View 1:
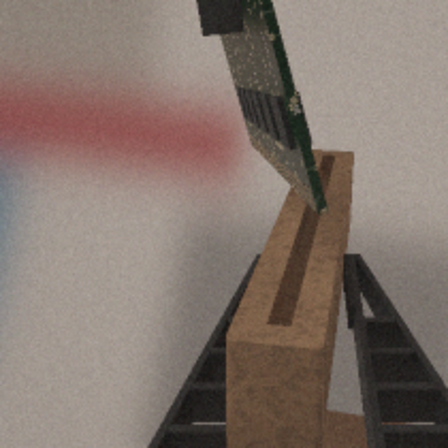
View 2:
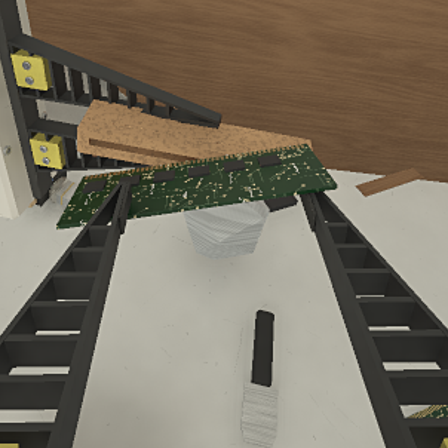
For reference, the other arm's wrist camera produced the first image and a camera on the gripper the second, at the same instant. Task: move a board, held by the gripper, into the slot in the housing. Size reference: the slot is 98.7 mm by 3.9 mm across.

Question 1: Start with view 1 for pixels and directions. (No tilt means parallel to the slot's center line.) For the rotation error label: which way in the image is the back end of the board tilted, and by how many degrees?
Left, 17°
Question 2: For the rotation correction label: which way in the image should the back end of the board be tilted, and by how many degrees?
Right, 17°
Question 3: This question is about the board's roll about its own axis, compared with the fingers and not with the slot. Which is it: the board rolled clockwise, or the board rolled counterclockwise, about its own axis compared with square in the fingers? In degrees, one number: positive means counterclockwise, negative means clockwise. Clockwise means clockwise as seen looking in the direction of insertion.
+8
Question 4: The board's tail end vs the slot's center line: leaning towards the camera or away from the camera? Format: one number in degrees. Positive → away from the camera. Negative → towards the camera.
+6
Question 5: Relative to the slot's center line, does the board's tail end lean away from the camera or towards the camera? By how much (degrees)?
6° away
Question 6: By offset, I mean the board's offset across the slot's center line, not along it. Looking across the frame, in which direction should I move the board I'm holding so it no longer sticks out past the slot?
To the right.
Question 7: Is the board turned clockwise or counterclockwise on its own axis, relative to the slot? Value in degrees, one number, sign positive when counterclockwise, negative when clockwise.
+18
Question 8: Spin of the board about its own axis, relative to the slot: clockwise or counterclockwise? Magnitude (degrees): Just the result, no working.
18° counterclockwise
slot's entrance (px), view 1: (312, 212)
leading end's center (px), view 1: (277, 167)
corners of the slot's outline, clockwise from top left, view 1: (322, 154), (335, 155), (291, 325), (266, 323)
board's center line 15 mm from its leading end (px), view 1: (259, 102)
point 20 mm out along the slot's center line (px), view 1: (315, 126)
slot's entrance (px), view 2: (195, 161)
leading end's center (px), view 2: (194, 161)
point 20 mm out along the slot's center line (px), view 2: (191, 190)
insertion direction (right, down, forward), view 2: [0.08, -0.57, 0.82]
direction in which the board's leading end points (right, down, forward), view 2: [-0.03, -0.31, 0.95]
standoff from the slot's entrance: 10.4 mm
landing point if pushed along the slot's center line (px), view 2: (197, 147)
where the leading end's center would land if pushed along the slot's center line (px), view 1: (276, 211)
